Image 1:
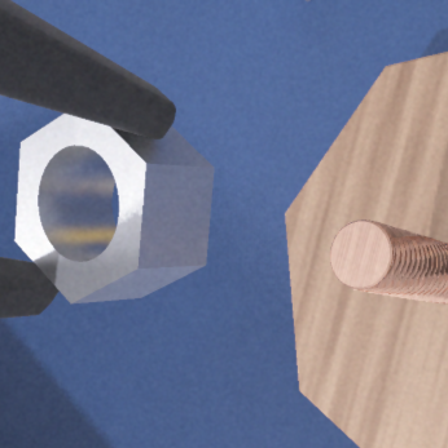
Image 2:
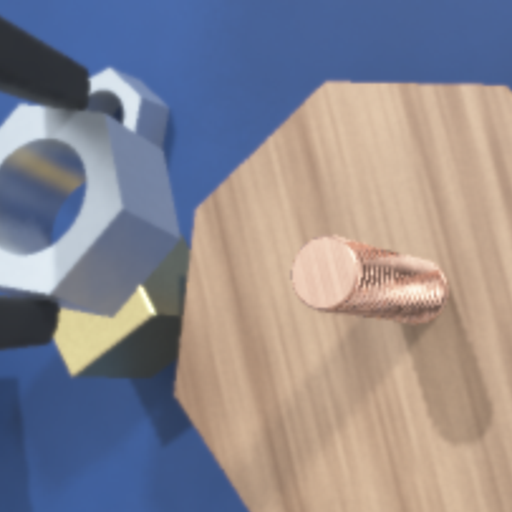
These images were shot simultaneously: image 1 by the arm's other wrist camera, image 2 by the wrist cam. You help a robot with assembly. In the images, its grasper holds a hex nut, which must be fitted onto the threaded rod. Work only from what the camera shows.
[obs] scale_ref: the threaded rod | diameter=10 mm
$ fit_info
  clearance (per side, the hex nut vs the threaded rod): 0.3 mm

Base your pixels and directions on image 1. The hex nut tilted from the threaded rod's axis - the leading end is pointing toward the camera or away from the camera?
toward
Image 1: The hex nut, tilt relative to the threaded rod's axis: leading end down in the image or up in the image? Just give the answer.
up
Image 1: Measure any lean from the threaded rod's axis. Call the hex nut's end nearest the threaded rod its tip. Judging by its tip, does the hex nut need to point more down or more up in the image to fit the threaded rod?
down
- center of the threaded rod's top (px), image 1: (359, 254)
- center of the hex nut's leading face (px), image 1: (150, 205)
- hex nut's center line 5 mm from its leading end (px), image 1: (109, 204)
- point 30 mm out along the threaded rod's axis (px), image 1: (223, 223)
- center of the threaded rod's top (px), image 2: (323, 272)
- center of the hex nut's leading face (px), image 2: (99, 227)
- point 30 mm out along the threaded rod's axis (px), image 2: (175, 242)
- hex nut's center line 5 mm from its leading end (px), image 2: (62, 209)
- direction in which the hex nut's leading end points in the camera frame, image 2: [0.30, 0.24, 0.92]
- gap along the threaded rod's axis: 41.3 mm
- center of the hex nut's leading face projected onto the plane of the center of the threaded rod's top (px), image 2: (324, 273)
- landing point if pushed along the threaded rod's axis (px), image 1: (358, 253)
